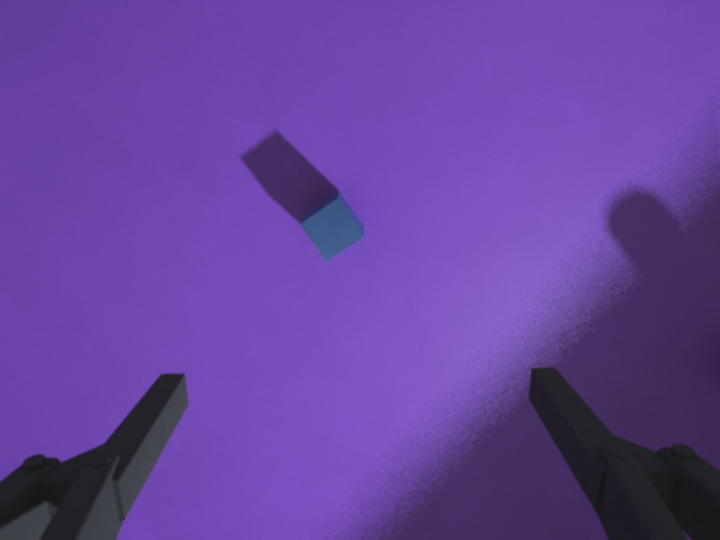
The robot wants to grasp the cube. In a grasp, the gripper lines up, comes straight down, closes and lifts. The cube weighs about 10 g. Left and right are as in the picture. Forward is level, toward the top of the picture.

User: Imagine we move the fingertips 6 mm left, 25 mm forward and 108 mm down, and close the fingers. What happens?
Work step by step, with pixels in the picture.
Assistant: Open fingertips: [236, 232] and [455, 229]
Their height above the table: 10 mm
Way in: clear.
The fingers overlap it by 13 mm from their tips.
Width at the pads: 28 mm
Once gripped, the pads press on it about 10° from head-on.
Weight: about 10 g
Center of mass: [333, 225], 4 mm horizontally from the middle of where it's gripped
The pads can hold that.
Answer: It's held firmly, and lifts cleanly.

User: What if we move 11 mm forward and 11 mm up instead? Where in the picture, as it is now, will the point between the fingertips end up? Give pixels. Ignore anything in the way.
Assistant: [358, 372]

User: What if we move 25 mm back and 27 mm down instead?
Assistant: [358, 408]

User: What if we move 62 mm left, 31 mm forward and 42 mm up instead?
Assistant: [84, 359]

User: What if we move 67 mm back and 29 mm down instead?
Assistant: [358, 495]
